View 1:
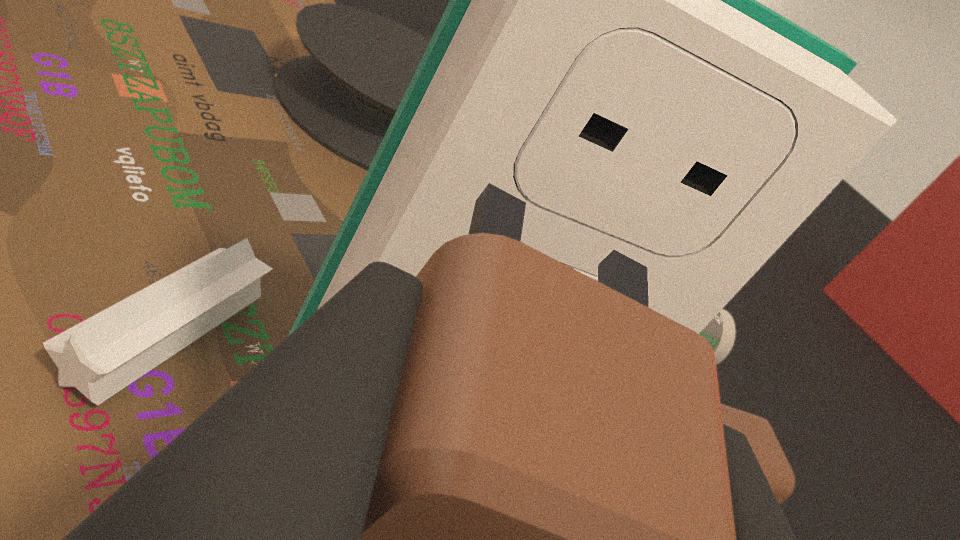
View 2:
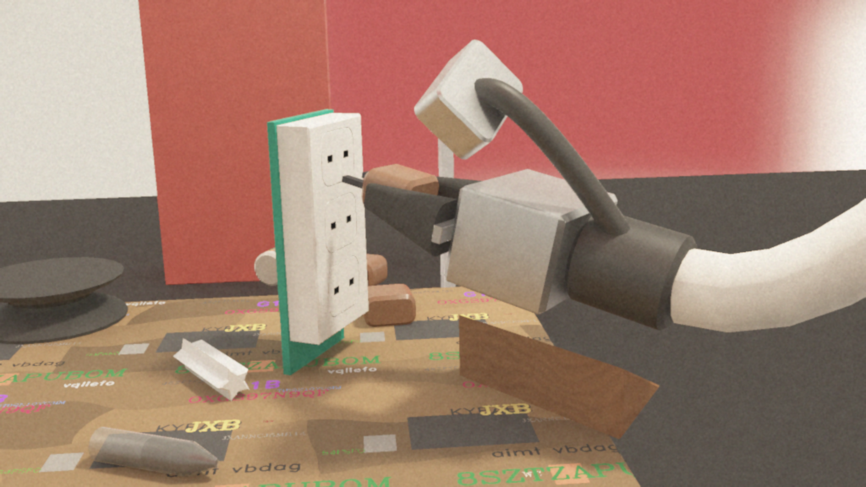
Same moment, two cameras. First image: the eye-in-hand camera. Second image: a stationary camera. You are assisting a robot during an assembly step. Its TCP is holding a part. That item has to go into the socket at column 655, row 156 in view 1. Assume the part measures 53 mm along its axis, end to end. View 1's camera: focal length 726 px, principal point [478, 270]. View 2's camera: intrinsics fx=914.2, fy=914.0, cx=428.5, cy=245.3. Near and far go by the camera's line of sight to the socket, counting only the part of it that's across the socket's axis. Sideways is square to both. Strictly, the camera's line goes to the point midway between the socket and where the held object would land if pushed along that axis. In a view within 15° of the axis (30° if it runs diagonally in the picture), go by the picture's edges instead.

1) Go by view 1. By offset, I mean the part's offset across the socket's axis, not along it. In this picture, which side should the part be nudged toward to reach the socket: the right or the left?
It should be nudged toward the right.
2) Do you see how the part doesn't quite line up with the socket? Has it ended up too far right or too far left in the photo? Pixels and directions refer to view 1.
It's ended up too far left.
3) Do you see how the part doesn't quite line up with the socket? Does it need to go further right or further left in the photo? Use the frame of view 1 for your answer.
It needs to go further right.
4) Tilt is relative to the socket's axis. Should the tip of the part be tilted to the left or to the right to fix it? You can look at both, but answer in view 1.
The tip should be tilted to the left.
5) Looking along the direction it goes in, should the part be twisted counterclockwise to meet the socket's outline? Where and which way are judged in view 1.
Yes.
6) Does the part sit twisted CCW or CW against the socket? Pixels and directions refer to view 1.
It sits twisted 2° CW.
